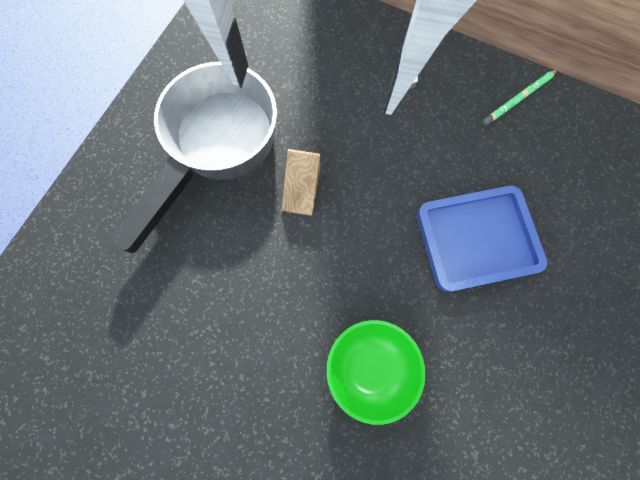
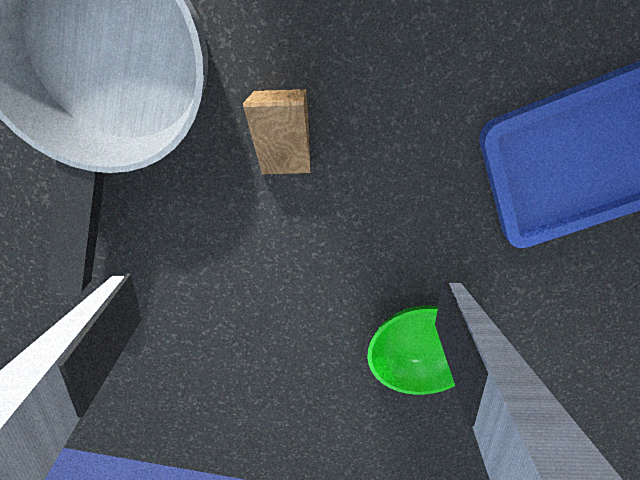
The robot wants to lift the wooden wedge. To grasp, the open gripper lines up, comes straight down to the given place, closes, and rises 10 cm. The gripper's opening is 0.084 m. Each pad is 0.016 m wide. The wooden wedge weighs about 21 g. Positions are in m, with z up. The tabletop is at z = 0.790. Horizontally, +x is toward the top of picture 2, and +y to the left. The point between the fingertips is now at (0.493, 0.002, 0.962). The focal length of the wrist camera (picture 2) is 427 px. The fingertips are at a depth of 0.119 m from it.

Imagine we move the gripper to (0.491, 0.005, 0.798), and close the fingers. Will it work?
Yes.

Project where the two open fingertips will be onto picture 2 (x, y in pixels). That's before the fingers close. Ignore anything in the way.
(238, 142) and (373, 144)

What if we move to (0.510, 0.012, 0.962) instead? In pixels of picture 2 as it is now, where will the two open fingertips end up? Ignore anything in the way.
(87, 241) and (410, 247)

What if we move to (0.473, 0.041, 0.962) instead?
(24, 349) and (301, 355)
